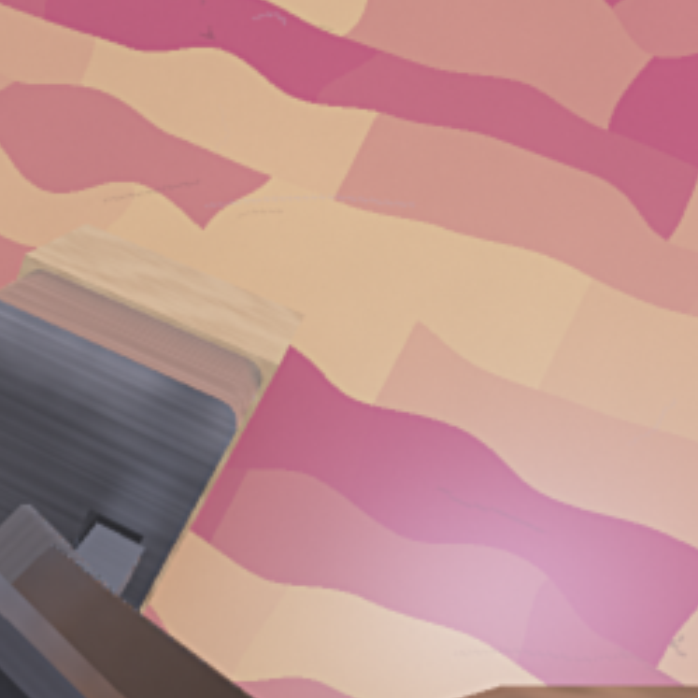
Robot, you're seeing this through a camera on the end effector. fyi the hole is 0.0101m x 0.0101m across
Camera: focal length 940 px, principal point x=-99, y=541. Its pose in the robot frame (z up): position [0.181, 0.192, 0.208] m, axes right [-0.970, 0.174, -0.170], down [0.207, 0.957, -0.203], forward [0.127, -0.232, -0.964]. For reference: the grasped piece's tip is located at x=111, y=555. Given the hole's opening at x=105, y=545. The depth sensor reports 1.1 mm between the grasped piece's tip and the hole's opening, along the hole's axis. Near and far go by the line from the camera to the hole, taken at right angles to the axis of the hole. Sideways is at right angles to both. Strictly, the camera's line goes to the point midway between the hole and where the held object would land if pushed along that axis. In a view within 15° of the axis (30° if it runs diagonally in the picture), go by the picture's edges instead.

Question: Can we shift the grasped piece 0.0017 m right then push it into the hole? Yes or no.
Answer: No. That move goes the wrong way. Tilt the grasped piece's back end 2.5° to the near side, pivoting on its leading end. Move the grasped piece 0.0017 m left. Then slide it straight in.
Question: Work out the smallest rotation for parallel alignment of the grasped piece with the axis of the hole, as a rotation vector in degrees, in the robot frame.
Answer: [1, -3, 1]
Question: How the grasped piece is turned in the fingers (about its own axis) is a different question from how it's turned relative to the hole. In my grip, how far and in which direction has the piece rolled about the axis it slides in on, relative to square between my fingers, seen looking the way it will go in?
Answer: 26.3° counterclockwise
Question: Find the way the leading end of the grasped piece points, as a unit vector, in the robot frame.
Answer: [-0.47, -0.50, -0.72]
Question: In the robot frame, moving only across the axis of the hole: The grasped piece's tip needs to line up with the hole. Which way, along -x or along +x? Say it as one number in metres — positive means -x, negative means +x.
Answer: -0.0010
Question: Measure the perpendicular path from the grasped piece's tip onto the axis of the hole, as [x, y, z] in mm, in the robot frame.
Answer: [1.0, -1.4, 0.4]
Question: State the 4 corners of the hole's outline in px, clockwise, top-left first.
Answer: x=89, y=508, x=144, y=536, x=120, y=581, x=68, y=554
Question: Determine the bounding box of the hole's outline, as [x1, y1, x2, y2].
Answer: [68, 508, 144, 581]
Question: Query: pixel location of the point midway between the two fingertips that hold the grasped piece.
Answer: x=43, y=620
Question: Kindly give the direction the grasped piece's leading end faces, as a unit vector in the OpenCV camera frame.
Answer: [0.49, -0.43, 0.75]
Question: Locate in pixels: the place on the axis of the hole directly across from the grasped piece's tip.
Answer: x=103, y=548
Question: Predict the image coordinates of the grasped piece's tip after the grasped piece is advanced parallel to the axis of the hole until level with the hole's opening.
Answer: x=113, y=552
